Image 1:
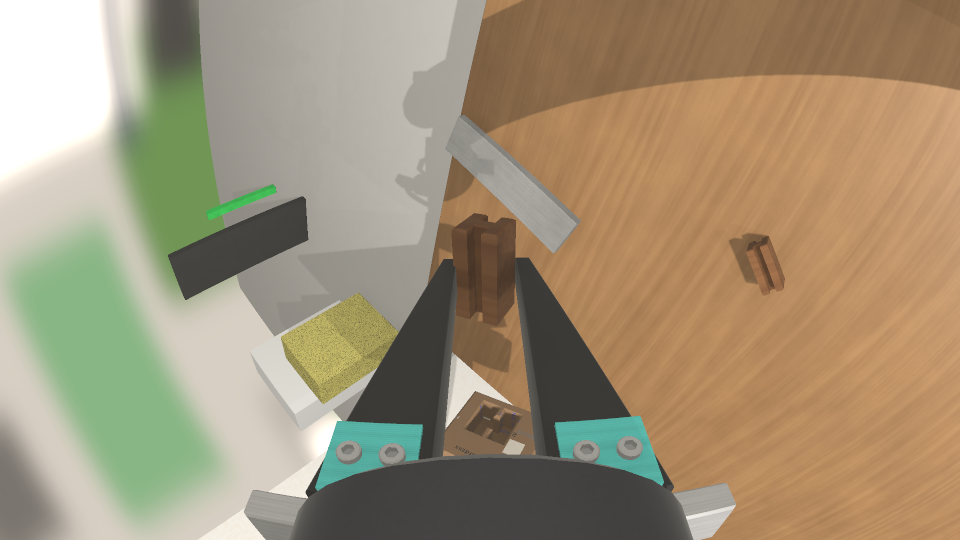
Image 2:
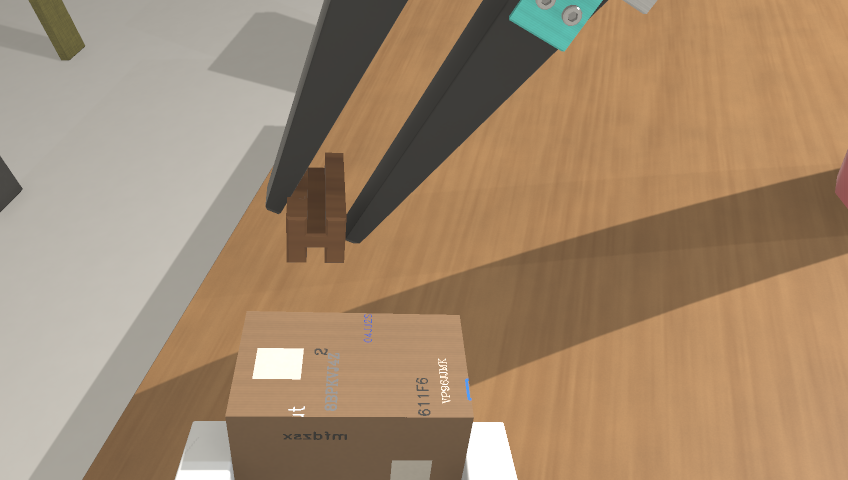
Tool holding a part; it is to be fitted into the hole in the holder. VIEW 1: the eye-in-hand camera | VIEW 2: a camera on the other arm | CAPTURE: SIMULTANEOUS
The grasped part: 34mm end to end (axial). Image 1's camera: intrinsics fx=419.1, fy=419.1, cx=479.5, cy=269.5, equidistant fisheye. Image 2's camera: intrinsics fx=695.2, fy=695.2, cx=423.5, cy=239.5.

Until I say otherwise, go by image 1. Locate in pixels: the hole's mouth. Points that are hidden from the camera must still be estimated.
[493, 421]

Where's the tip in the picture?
[485, 310]

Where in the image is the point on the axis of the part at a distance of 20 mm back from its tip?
[485, 261]

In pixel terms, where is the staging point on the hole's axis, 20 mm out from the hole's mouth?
[496, 390]

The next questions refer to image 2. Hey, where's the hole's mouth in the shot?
[336, 394]

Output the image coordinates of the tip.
[315, 242]

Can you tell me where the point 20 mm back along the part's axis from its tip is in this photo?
[316, 199]

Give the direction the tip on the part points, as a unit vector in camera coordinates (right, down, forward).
[0.12, 0.63, -0.77]

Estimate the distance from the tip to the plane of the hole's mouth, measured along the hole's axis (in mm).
54.9

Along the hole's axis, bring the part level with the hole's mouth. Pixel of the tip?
[299, 403]

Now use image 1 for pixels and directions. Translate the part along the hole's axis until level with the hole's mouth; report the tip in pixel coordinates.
[480, 411]

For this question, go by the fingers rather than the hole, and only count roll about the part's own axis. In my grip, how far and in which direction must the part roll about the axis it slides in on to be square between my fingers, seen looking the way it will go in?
25.4° counterclockwise

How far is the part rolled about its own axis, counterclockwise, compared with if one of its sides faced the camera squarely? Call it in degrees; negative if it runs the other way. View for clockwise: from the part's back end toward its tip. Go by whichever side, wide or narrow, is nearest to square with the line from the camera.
-25.5

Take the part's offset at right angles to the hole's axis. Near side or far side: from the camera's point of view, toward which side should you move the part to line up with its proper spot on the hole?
Near side

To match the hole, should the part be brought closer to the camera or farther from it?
Closer

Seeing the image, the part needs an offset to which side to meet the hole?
The right

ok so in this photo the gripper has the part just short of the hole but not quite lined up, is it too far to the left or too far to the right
too far to the left

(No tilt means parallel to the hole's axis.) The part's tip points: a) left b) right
b

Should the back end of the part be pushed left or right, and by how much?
Right, 3.3°

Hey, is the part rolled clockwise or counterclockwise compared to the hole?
Counterclockwise

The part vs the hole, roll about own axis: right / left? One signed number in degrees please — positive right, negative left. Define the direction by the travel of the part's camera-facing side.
1.7

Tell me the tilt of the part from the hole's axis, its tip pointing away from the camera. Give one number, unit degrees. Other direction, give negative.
-0.9
